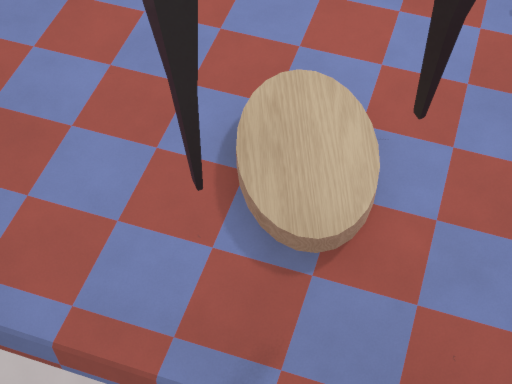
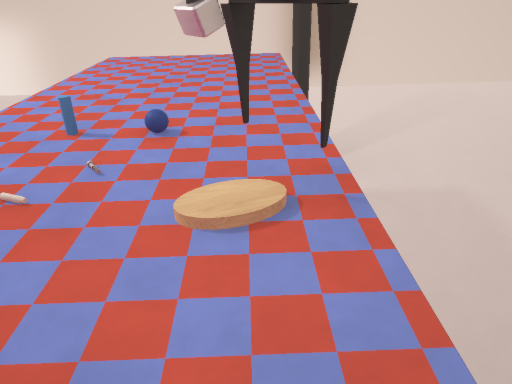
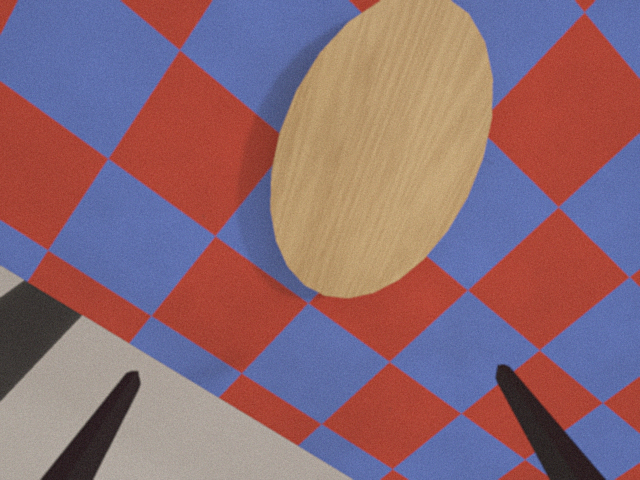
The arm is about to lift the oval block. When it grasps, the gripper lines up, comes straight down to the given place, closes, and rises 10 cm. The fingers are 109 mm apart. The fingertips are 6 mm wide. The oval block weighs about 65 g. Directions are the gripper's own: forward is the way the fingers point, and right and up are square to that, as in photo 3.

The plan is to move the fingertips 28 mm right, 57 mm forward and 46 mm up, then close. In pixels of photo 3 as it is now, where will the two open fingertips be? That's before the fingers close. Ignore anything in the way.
[246, 183] and [525, 179]

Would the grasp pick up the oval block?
No.

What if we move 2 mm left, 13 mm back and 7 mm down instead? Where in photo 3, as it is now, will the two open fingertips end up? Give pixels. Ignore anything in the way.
[120, 428] and [504, 421]

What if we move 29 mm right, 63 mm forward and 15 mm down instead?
[261, 309] and [499, 305]

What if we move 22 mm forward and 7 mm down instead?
[166, 350] and [468, 344]

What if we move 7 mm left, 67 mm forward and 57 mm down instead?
[195, 378] and [412, 374]

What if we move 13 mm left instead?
[97, 377] and [454, 371]

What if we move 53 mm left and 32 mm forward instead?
[29, 322] and [321, 317]

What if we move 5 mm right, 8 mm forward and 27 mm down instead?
[175, 423] and [488, 417]
